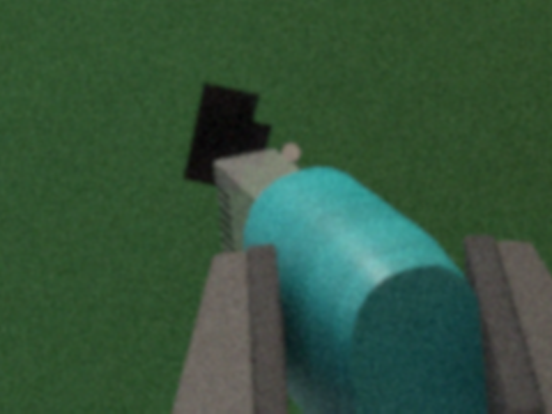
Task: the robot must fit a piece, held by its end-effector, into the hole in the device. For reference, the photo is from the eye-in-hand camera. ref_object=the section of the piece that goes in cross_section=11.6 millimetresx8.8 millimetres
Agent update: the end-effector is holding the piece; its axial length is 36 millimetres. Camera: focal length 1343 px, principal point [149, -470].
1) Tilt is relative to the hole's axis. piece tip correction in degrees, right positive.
18

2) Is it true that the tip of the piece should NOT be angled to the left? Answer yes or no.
yes

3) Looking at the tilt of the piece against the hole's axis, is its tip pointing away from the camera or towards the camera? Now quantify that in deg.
away, 6 degrees

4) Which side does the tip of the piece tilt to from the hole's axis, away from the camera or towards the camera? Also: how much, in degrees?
away, 6 degrees

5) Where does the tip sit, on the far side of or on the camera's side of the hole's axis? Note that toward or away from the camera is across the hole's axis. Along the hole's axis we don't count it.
camera's side

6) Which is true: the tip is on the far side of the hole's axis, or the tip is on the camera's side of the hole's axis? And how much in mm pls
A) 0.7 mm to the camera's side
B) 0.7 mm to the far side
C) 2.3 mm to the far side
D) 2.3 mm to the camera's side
D

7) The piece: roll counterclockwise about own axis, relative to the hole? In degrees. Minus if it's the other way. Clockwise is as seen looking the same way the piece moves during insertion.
17
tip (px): [249, 214]
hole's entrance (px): [221, 136]
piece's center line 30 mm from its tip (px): [387, 344]
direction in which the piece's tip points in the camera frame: [-0.30, 0.13, 0.94]
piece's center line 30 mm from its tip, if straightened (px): [281, 409]
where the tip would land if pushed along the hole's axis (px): [233, 115]
